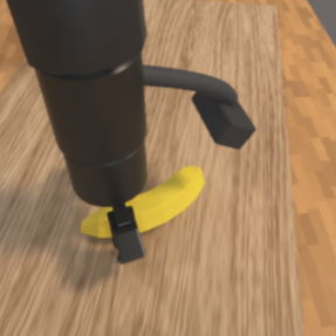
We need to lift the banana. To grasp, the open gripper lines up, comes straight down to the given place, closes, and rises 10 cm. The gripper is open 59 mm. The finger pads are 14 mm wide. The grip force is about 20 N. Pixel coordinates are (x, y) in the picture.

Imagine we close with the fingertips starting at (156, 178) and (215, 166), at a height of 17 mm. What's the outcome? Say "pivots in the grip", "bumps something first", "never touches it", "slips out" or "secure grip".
slips out
